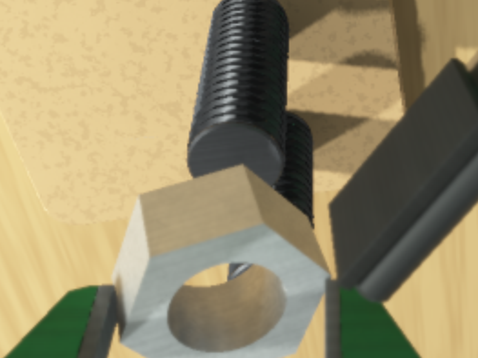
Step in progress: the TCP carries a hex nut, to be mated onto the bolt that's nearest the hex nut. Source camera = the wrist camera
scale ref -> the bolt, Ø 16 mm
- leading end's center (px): (211, 244)
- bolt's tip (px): (235, 164)
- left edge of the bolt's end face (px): (189, 158)
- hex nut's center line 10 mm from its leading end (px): (223, 290)
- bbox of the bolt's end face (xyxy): [189, 126, 280, 199]
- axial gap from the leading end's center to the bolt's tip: 14.4 mm
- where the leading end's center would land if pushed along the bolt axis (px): (219, 183)

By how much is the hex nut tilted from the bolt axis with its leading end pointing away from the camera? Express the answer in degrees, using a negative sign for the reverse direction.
4

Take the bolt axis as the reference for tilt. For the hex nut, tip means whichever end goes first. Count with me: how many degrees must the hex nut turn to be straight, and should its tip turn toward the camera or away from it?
4 degrees, toward the camera.

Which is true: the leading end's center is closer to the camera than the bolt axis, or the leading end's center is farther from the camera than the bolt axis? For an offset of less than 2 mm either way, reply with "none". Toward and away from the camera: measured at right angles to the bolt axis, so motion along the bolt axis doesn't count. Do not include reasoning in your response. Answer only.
farther

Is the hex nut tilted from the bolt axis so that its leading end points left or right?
left

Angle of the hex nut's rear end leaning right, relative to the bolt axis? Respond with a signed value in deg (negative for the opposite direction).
14
